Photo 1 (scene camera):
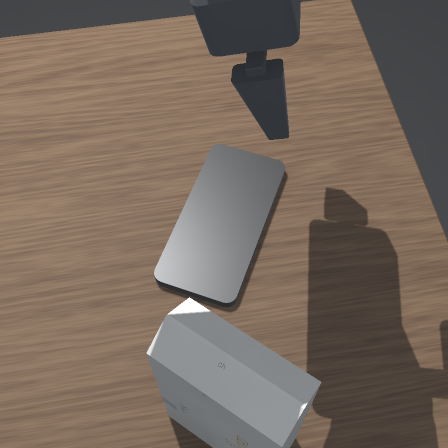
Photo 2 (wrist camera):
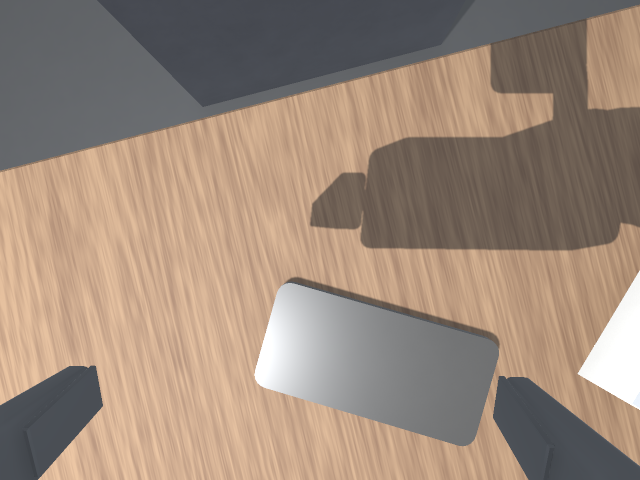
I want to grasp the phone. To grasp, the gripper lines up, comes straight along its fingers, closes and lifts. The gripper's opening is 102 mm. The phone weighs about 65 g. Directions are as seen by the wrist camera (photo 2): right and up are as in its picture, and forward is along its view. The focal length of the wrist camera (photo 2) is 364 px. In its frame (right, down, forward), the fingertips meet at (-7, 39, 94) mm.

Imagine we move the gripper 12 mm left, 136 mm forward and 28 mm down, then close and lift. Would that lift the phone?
No.

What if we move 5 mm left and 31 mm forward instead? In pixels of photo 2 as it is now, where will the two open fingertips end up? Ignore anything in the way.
(138, 349) and (434, 356)

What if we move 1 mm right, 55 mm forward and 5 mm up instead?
(183, 320) and (432, 325)

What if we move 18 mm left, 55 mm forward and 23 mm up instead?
(136, 277) and (384, 281)
